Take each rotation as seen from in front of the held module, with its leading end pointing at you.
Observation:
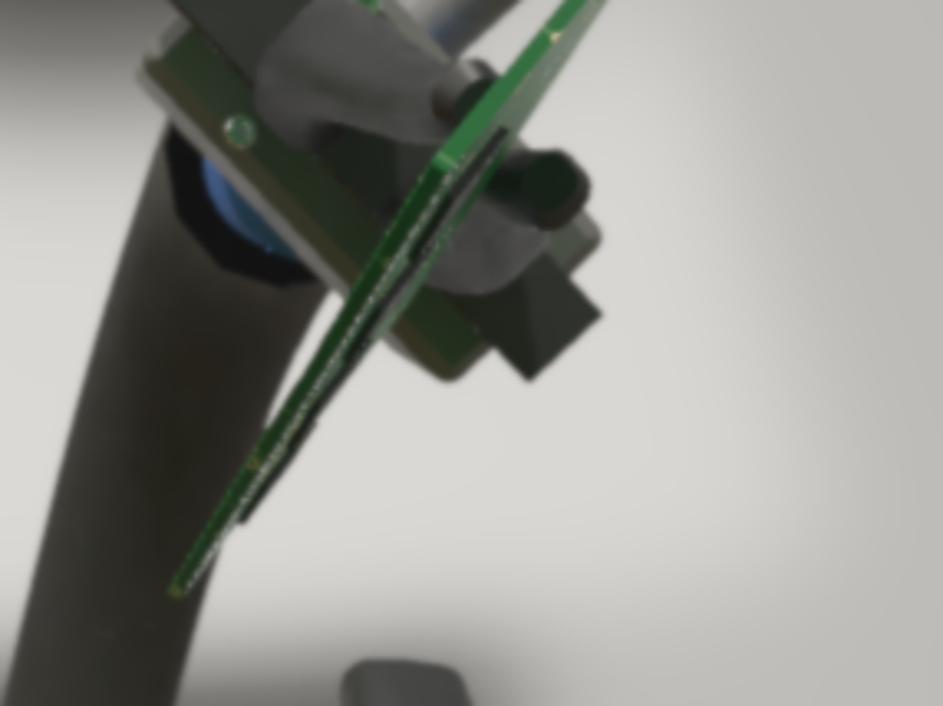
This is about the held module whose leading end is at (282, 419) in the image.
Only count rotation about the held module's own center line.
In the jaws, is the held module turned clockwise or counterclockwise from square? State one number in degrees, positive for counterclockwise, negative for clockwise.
+17
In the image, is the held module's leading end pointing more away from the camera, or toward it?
toward
